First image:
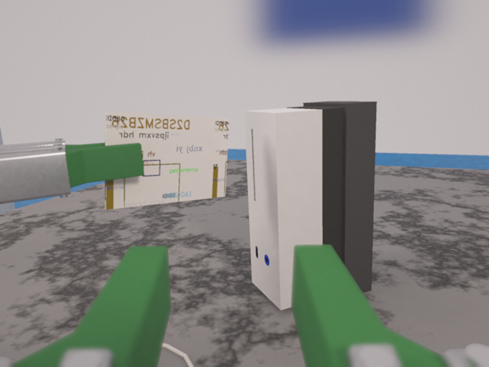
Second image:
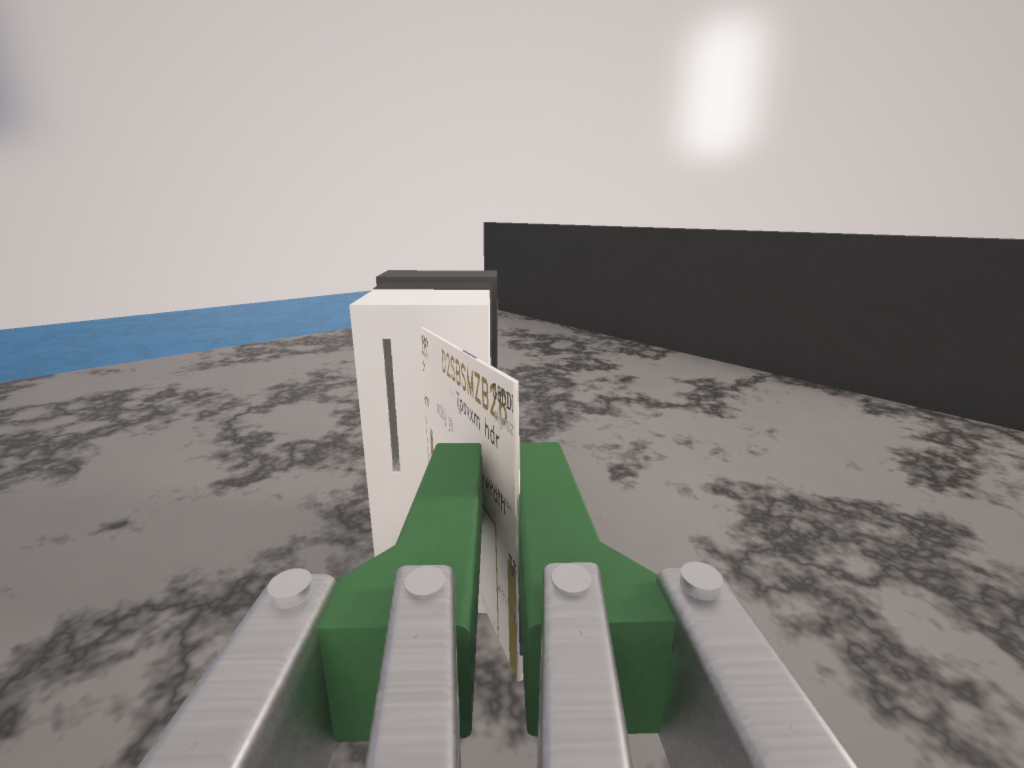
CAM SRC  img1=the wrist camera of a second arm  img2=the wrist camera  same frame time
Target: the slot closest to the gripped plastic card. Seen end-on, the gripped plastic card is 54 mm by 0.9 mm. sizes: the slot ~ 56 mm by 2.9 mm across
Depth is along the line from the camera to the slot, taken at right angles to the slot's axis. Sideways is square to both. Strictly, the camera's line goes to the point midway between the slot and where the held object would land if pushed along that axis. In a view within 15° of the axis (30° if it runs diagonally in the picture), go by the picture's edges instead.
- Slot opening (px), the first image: (253, 165)
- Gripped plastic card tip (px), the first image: (226, 157)
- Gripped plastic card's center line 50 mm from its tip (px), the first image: (163, 159)
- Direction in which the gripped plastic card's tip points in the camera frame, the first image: [0.74, -0.06, 0.67]
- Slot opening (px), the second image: (391, 408)
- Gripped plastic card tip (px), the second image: (426, 408)
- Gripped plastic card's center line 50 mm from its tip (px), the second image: (464, 463)
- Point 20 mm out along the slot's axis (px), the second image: (379, 430)
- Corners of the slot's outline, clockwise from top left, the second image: (382, 339), (390, 339), (400, 471), (393, 471)
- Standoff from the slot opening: 27.8 mm
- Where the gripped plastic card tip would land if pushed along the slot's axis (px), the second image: (436, 380)
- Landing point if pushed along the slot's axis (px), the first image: (263, 153)
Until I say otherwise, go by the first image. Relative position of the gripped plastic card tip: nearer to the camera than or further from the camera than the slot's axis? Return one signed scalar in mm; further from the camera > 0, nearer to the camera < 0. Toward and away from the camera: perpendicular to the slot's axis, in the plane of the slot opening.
-19.8
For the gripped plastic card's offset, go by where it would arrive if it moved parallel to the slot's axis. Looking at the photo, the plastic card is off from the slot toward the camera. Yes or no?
Yes
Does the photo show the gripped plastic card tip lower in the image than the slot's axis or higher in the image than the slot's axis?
Higher
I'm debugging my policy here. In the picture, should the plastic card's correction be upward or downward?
Downward
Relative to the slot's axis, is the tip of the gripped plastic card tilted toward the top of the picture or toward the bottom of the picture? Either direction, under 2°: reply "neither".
Down
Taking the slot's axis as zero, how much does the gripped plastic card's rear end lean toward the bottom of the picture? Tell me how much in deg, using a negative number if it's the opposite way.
-3
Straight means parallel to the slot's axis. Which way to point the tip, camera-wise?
Toward the camera.
